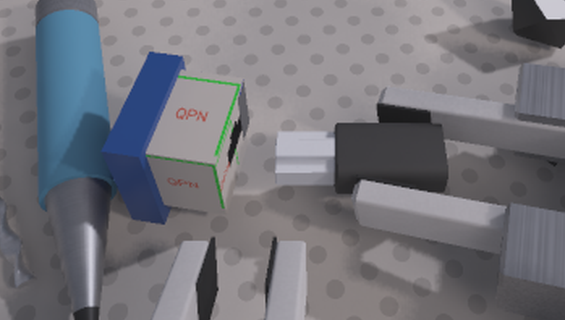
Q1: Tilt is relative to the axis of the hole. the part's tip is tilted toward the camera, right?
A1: yes
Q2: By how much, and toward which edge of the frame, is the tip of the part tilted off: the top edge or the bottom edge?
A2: 8° toward the bottom edge
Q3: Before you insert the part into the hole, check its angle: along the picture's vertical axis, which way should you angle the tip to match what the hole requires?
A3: Up
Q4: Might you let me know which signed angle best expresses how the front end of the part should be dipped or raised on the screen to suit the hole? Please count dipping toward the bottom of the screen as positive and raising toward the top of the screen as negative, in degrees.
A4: -8°
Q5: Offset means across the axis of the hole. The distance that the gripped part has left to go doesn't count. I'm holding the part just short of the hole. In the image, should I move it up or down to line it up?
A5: up
